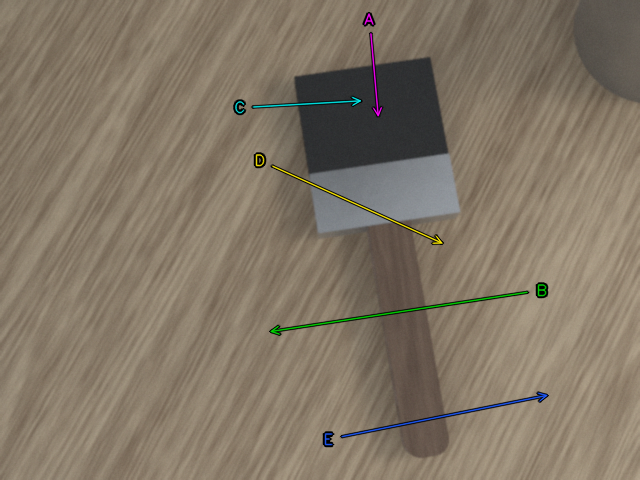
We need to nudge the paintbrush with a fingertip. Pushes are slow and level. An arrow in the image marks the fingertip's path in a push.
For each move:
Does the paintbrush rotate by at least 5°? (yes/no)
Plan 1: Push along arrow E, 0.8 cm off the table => yes
